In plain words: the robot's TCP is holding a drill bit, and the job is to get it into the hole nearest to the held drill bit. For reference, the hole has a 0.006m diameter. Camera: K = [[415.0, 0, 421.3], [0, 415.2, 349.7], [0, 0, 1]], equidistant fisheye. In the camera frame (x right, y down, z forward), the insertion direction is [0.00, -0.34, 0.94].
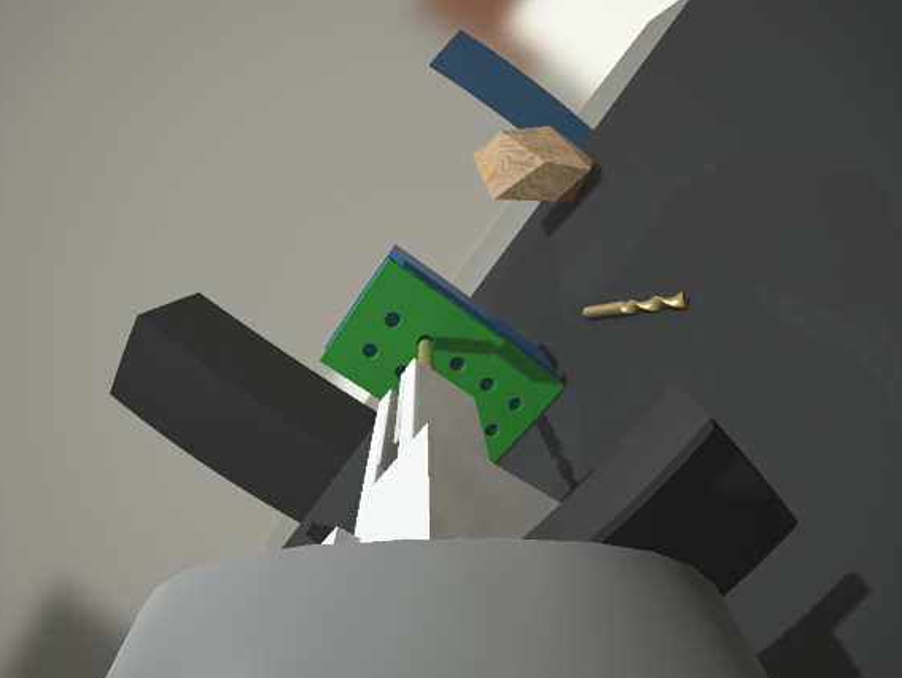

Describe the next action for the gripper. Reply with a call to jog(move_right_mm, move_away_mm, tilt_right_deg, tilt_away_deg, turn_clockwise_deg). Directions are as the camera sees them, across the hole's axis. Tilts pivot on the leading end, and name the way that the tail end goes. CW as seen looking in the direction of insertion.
jog(-0.1, 0.0, 0, 0, 0)
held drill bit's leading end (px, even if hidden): [426, 346]
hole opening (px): [426, 342]
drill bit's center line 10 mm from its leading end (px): [426, 355]
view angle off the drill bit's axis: 20°
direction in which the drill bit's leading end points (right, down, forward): [0.00, -0.35, 0.94]
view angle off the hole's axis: 19°
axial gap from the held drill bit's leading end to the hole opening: 4.1 mm
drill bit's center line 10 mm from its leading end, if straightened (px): [426, 355]
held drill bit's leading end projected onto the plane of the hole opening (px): [426, 342]
